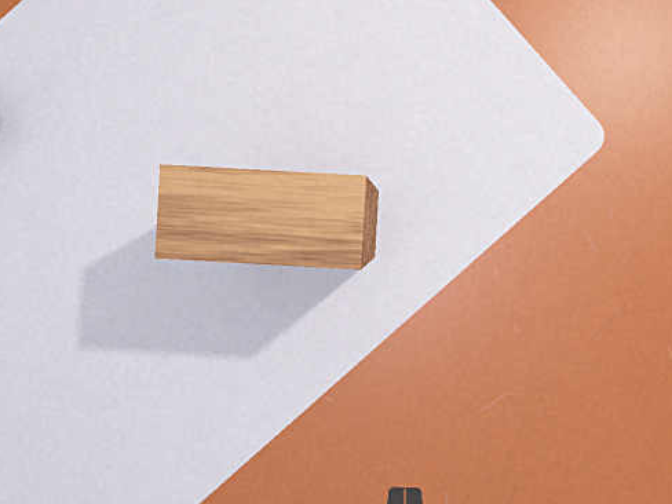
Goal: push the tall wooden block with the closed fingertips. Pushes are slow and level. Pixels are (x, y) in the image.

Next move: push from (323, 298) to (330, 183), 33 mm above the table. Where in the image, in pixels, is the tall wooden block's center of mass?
(285, 218)

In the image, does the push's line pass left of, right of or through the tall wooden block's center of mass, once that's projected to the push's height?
Right of it

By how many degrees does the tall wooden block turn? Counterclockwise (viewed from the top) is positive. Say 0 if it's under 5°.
43
